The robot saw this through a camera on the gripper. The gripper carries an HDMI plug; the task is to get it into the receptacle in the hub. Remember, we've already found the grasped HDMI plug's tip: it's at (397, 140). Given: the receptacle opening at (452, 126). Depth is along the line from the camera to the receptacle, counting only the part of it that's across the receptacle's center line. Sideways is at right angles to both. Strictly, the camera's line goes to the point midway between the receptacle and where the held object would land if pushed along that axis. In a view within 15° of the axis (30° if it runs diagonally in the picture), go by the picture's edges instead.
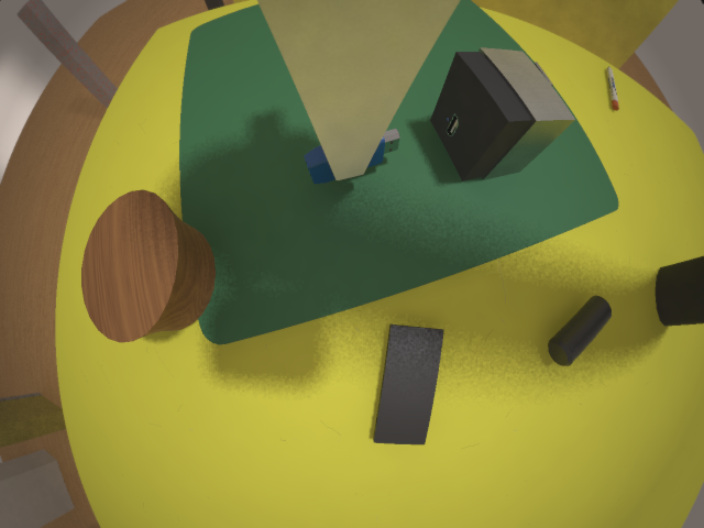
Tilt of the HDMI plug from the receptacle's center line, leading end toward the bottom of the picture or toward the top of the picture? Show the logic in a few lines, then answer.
Leading end at (397, 140)
30 mm back along its center line: (338, 159)
If it were straight, that would be at (337, 155)
The difference has a component of 4.7 px toward the bottom of the picture
At about 2.11 px/mm, that's 4.7 / 2.11 = 2.2 mm
Its back end leans asin(2.2 / 30) = 4° that way, so its leading end points toward the top of the picture
Final answer: Up
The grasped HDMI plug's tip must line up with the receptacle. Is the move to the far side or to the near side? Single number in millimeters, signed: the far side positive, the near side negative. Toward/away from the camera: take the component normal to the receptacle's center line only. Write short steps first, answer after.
Leading end at (397, 140), receptacle at (452, 126)
Gap along the axis ≈ 32.2 mm
Pushed straight in, it lands at (453, 130)
Its miss has a component of 0.4 px to the far side
Scale that way ≈ 0.97 px/mm
Offset = 0.4 / 0.97 = 0.4 mm
Final answer: -0.4
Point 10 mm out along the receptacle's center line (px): (436, 129)
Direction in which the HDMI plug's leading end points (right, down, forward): [0.93, -0.37, 0.04]
